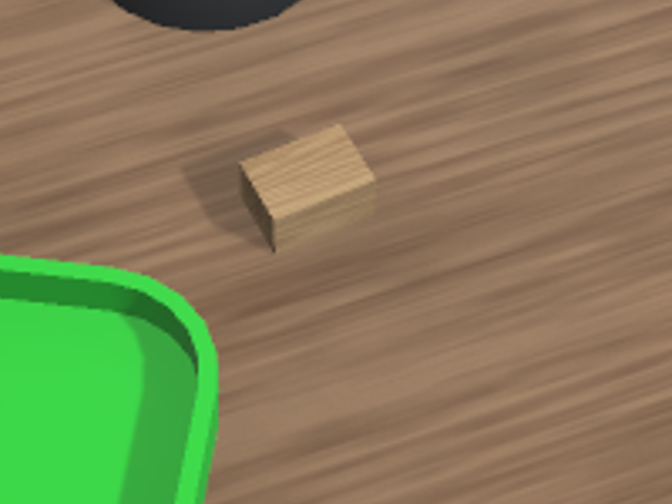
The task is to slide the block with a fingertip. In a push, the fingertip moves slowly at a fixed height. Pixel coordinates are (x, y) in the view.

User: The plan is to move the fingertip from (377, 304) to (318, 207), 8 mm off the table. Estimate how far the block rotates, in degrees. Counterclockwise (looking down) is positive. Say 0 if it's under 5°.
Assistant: 0

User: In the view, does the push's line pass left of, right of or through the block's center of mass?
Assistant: Through it

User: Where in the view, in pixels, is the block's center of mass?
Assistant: (307, 188)

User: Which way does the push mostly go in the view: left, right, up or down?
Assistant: up
